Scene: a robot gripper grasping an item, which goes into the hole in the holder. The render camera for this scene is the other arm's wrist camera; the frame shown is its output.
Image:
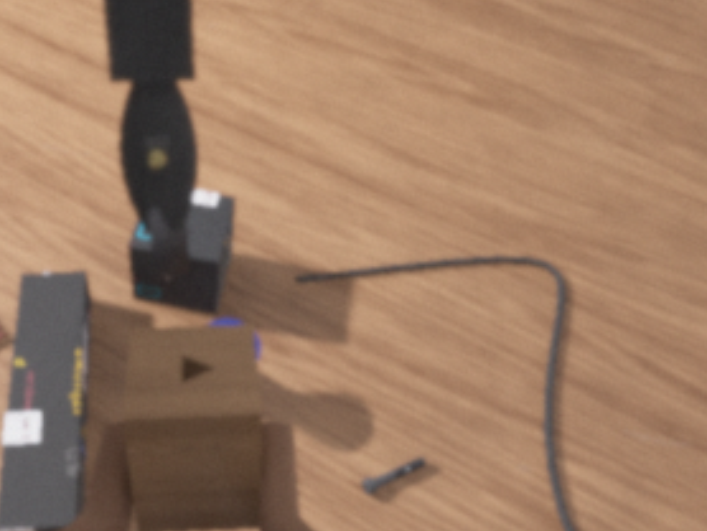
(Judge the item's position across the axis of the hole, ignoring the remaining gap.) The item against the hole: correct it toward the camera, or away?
away

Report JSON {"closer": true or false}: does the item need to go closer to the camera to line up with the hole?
{"closer": false}

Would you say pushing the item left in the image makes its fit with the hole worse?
Yes

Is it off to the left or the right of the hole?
left

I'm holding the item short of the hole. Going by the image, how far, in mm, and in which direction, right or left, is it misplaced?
2.3 mm, left

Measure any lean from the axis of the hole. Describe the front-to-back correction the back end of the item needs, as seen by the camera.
Leaning toward the camera
